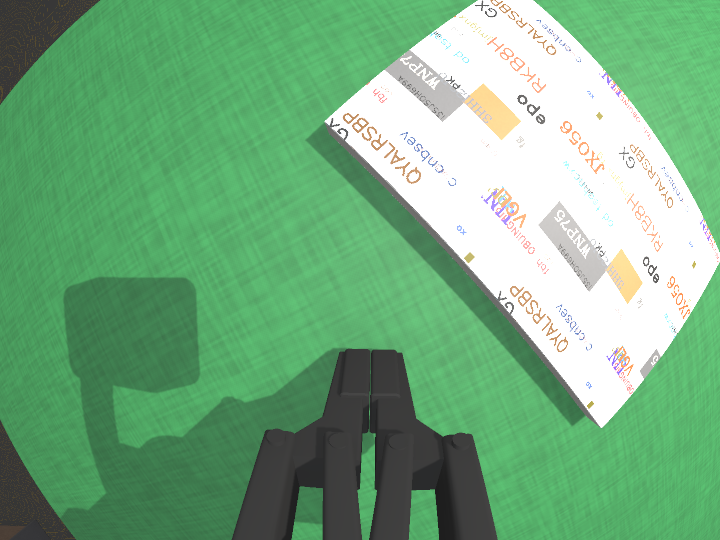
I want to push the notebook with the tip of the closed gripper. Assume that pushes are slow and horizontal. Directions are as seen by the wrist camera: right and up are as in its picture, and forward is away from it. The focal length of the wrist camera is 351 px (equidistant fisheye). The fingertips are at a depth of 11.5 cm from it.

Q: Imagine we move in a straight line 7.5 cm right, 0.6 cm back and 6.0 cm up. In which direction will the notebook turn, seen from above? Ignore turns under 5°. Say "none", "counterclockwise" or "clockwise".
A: none
